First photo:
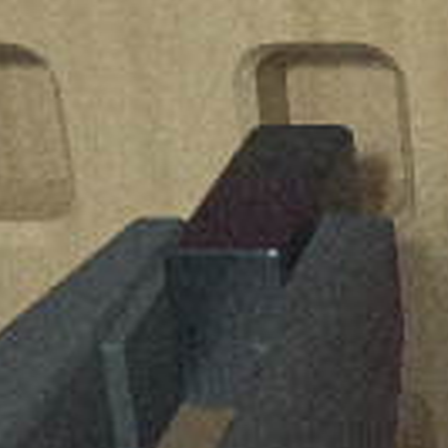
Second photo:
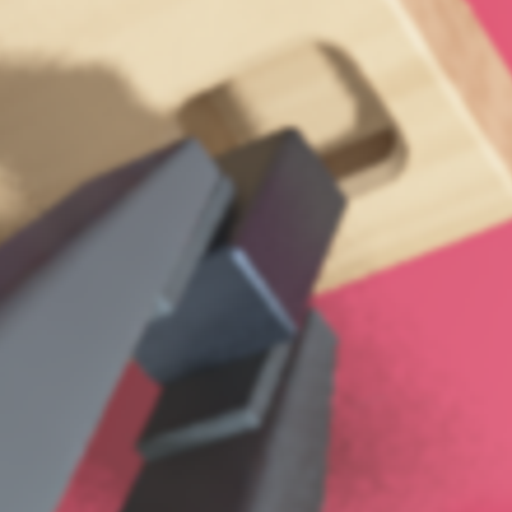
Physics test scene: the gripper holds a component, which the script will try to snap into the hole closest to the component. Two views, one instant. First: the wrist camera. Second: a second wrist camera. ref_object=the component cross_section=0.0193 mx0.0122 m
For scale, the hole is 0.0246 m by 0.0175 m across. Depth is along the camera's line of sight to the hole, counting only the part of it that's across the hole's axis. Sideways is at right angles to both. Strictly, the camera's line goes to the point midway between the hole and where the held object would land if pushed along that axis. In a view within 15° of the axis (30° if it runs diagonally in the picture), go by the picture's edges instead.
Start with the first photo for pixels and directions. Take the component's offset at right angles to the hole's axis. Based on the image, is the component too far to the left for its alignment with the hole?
No
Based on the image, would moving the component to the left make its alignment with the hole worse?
No
